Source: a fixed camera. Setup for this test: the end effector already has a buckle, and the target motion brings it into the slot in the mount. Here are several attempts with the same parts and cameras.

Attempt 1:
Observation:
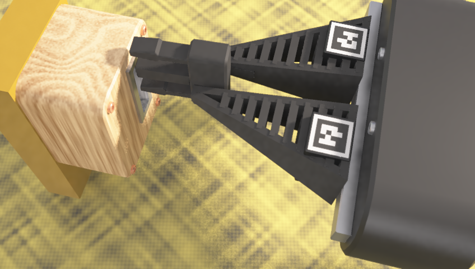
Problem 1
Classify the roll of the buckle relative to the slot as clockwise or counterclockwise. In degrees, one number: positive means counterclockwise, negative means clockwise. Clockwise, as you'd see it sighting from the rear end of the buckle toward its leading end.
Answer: +4
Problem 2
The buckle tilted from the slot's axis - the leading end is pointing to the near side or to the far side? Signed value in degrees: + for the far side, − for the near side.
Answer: -2
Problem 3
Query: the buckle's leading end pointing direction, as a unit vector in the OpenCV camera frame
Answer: [-0.99, -0.16, 0.05]

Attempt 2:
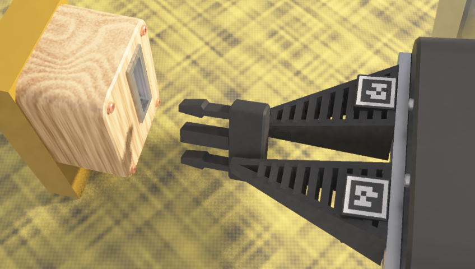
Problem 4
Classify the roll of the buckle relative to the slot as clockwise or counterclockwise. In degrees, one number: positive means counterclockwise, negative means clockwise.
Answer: -30
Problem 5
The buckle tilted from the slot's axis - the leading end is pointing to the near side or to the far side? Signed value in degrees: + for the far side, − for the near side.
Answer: +9
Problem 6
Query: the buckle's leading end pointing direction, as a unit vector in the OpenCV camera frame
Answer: [-0.96, -0.15, 0.23]

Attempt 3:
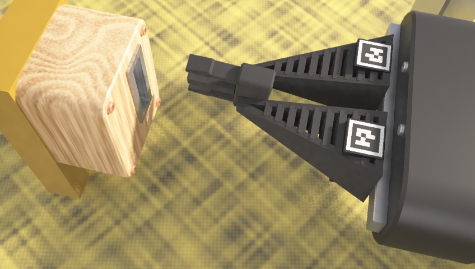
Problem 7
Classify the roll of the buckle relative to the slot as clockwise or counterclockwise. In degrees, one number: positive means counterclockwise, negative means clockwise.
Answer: +15
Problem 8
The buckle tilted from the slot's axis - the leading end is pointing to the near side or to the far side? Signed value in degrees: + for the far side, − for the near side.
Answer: -4
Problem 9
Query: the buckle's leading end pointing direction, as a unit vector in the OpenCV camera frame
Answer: [-0.97, -0.25, -0.01]

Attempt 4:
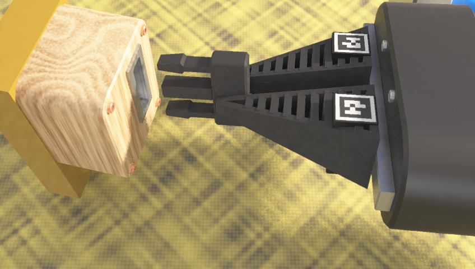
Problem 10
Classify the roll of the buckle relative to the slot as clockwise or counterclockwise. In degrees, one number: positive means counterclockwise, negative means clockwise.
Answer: -15
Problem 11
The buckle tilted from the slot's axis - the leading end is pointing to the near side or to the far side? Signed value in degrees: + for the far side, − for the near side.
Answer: +2
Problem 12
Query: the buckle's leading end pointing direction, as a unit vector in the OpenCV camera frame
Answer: [-0.99, -0.07, 0.11]

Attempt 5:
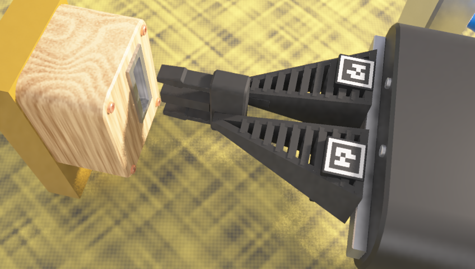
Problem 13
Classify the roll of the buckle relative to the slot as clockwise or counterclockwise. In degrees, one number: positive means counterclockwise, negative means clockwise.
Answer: 0
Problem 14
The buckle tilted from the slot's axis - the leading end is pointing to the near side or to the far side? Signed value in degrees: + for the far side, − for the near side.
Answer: 0
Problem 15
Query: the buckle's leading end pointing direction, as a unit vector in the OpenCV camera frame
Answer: [-0.98, -0.21, 0.07]
